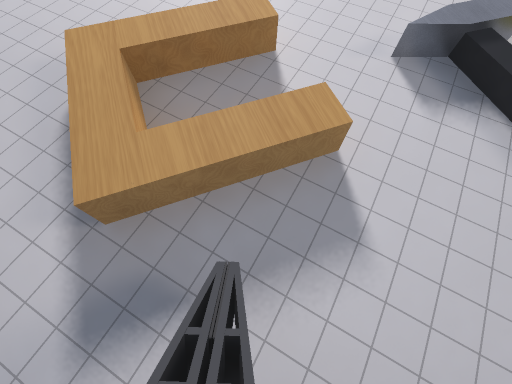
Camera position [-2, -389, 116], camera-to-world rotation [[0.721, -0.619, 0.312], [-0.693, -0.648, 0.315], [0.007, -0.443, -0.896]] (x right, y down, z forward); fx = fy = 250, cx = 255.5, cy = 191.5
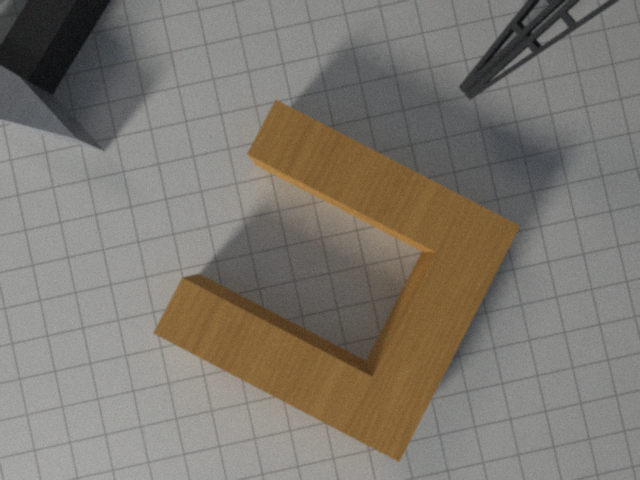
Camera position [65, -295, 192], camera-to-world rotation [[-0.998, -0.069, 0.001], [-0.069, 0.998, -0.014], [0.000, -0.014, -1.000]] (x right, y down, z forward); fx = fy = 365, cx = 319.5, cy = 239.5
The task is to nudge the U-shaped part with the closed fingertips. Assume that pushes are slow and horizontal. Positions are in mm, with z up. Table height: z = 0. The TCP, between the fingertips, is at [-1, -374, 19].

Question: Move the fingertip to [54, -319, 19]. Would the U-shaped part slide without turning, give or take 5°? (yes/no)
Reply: no

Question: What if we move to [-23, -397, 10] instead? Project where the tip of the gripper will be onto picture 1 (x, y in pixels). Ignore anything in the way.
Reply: [224, 381]

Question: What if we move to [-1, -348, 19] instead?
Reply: [186, 231]

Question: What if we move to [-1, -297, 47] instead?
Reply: [82, 109]

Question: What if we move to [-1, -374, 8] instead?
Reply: [230, 283]

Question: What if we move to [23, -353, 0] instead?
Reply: [240, 218]

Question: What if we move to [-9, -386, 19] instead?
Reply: [232, 323]
